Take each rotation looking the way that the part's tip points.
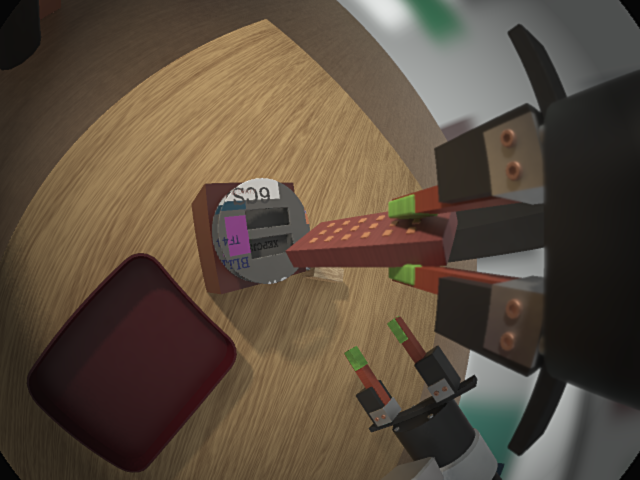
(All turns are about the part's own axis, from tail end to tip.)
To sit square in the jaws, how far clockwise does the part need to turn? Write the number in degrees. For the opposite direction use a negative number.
30
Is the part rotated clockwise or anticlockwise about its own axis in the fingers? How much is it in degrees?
30° anticlockwise
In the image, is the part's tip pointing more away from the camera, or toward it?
away
